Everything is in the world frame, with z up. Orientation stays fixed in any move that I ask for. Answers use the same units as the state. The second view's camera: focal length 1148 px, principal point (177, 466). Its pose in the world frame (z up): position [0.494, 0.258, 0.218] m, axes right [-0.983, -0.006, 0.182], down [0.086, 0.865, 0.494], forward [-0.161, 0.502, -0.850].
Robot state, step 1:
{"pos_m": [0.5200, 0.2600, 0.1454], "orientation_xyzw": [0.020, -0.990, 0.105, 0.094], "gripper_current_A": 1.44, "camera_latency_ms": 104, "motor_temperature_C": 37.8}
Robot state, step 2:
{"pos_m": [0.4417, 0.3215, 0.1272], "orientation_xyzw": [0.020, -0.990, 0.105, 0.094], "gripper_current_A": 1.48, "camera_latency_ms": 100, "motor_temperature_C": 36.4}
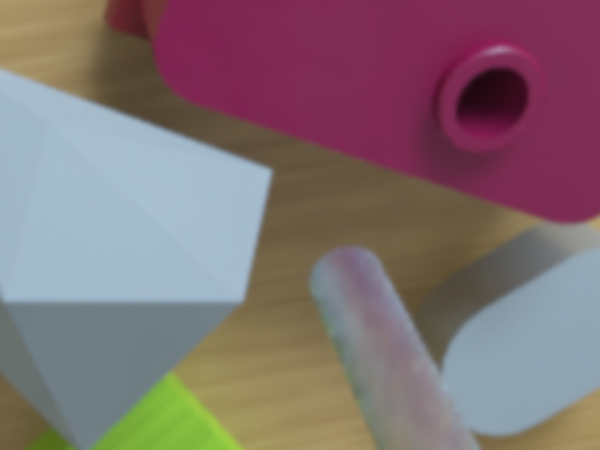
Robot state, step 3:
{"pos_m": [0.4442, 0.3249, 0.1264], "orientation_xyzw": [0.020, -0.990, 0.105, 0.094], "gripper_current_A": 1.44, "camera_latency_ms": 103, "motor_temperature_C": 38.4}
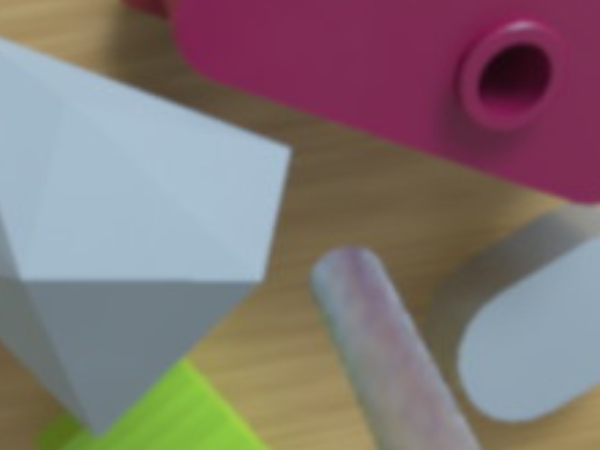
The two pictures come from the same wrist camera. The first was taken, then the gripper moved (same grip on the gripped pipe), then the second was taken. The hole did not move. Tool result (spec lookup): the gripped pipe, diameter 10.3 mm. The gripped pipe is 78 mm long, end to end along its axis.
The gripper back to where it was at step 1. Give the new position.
[0.5200, 0.2600, 0.1454]
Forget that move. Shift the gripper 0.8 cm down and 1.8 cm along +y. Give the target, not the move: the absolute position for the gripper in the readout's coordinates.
[0.4442, 0.3429, 0.1184]
